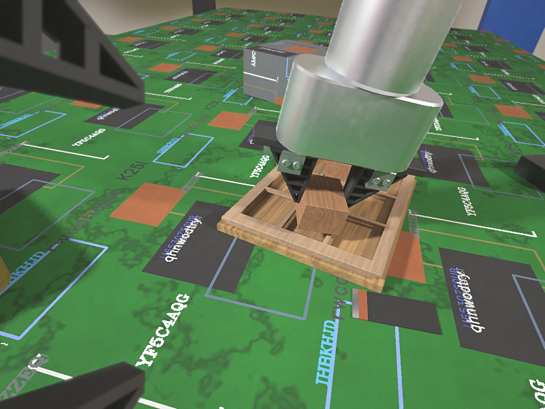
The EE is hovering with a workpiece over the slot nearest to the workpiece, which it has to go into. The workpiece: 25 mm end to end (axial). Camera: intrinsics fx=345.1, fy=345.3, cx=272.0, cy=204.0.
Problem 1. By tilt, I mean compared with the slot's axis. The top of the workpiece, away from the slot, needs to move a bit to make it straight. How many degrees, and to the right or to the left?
10° to the left

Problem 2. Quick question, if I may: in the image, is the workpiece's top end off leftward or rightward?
It is off 10° rightward.

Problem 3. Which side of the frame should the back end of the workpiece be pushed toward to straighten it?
Left

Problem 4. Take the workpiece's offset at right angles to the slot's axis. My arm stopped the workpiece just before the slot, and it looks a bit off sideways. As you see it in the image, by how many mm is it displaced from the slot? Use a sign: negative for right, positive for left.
-1.9 mm

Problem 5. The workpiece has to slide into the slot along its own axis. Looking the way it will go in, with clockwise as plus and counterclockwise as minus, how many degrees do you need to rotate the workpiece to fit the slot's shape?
+28°

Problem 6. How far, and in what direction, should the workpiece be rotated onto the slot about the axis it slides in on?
28 degrees clockwise
